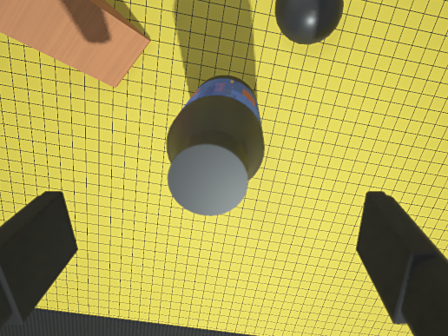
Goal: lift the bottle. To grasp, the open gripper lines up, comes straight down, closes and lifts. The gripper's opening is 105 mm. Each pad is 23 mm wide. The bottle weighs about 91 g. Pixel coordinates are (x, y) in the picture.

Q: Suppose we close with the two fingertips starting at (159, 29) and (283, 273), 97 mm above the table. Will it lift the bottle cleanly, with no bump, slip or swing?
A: Yes
